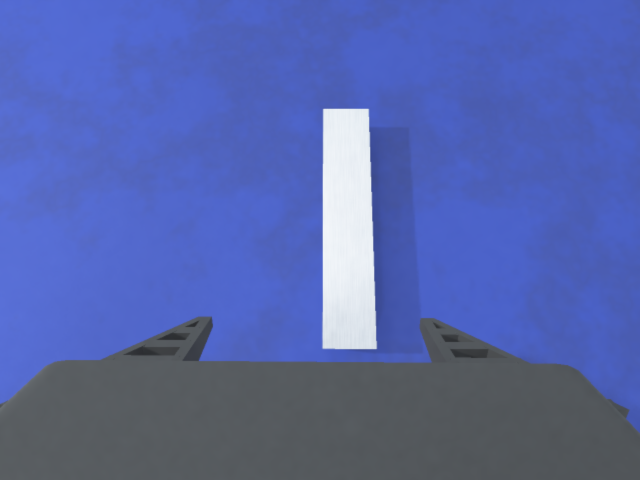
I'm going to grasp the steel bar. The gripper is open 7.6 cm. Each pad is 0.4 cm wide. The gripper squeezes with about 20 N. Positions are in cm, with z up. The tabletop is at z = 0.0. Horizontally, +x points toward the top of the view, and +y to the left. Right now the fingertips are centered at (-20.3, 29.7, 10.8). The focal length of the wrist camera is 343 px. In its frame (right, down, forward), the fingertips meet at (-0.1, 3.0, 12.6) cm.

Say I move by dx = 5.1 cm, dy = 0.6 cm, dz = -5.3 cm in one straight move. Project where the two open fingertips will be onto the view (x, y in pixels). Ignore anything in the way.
(238, 228) and (375, 229)

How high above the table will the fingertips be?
5.5 cm

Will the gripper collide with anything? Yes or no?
No

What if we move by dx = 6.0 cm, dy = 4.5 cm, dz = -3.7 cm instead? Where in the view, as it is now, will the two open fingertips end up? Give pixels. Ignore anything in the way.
(157, 202) and (304, 203)

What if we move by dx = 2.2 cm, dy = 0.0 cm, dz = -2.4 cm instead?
(232, 271) and (401, 272)

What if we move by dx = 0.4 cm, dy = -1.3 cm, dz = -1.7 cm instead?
(256, 311) and (437, 313)

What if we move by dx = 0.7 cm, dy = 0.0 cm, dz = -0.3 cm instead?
(216, 301) and (416, 302)

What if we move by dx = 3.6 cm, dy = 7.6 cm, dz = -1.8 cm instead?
(60, 237) and (231, 238)

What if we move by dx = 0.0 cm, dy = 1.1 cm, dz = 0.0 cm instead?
(183, 321) and (390, 322)

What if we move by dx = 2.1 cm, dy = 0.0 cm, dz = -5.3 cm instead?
(246, 282) and (389, 283)

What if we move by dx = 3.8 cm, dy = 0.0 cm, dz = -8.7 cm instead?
(259, 262) and (377, 262)
